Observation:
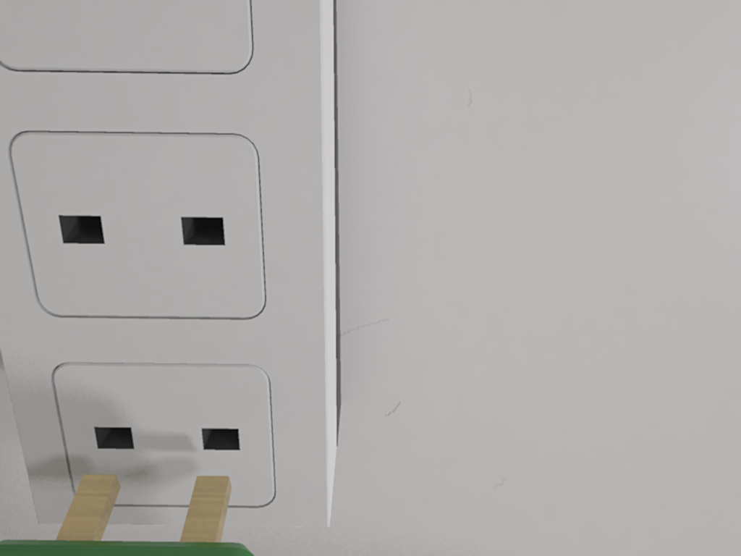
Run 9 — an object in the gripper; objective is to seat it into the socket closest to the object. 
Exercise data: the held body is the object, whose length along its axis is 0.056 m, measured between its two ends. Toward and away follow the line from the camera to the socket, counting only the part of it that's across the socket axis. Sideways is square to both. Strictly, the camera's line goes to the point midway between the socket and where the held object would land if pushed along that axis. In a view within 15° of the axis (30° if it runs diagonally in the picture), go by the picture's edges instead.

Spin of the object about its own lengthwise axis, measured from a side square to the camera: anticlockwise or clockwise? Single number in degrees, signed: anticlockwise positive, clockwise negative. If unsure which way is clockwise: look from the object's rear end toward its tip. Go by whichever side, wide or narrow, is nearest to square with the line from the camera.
21

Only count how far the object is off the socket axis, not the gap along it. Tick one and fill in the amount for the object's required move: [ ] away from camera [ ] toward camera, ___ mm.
Toward camera, 3.3 mm

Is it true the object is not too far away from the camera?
No

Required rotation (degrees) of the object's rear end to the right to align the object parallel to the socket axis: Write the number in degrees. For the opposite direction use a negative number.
-8

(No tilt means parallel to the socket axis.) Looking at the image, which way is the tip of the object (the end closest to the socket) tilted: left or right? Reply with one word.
left

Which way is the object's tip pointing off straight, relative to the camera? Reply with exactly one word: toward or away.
toward

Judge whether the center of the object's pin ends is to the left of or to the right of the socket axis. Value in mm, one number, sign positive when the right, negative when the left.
2.2

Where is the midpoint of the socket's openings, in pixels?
(167, 438)

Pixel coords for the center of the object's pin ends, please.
(159, 479)

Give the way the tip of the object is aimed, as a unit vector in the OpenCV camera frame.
[0.01, -0.62, 0.78]

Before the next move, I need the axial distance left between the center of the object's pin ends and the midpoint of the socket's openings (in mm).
7.8

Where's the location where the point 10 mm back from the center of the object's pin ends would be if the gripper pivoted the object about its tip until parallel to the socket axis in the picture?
(141, 515)

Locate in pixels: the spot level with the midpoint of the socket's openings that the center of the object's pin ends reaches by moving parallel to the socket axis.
(171, 454)

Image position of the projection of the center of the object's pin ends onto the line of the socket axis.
(155, 462)
